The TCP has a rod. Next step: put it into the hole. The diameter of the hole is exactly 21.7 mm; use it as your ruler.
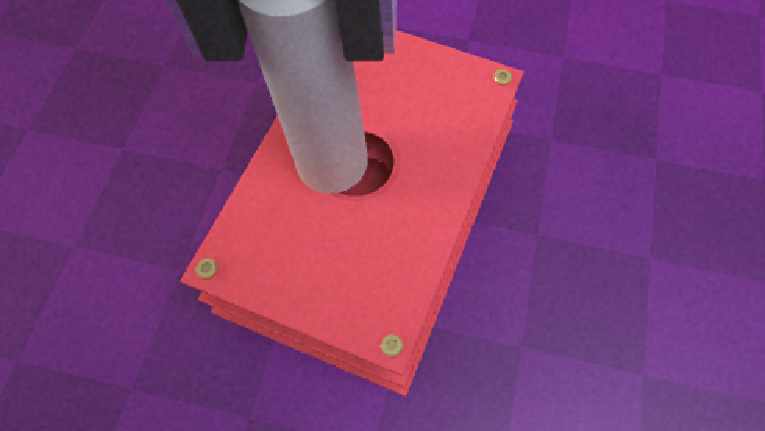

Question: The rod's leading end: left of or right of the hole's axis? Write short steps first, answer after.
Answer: Tip at (333, 163), hole at (357, 161)
Gap along the axis ≈ 0.1 mm
Pushed straight in, it lands at (333, 164)
Its miss has a component of 24.0 px left
Scale that way ≈ 3.43 px/mm
Offset = 24.0 / 3.43 = 7.0 mm
Answer: Left
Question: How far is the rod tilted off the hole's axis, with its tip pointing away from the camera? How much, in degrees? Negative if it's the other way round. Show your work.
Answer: Tip at (333, 163)
50 mm back along its center line: (308, 66)
If it were straight, that would be at (308, 66)
The difference has a component of 0.0 px towards the camera
At about 3.53 px/mm, that's 0.0 / 3.53 = 0.0 mm
Its top leans asin(0.0 / 50) = 0° that way
Answer: 0
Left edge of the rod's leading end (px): (304, 169)
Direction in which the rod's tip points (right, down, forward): [0.00, 0.51, 0.86]
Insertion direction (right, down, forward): [0.00, 0.51, 0.86]
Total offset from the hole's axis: 7.1 mm
